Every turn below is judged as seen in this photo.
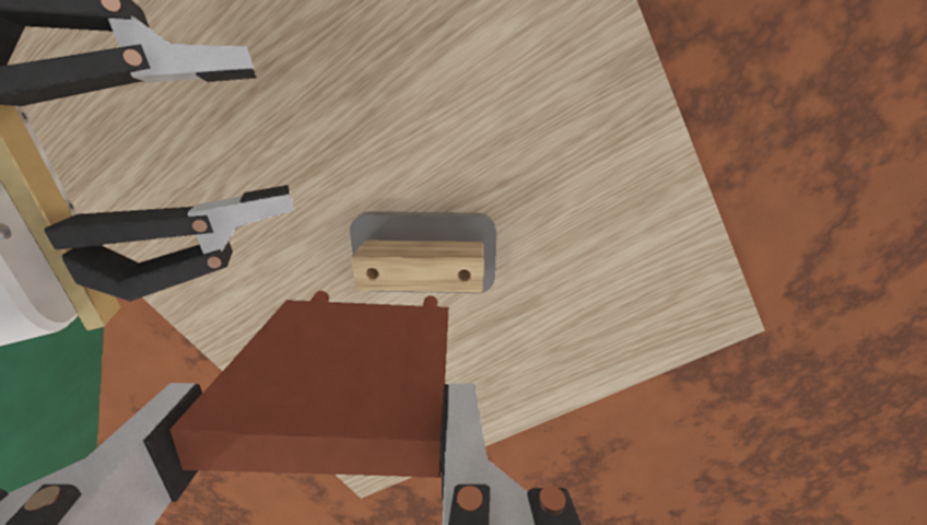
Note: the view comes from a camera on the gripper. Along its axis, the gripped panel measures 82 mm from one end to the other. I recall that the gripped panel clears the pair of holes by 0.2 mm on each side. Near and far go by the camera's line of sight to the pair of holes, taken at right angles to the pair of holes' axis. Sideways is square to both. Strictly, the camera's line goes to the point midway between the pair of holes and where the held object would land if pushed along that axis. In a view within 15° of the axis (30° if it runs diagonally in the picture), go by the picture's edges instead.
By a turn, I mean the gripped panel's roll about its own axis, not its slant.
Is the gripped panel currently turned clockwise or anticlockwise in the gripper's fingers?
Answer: clockwise
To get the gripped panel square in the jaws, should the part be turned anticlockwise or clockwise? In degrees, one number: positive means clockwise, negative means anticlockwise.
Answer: -3
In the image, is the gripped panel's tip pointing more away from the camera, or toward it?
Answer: away
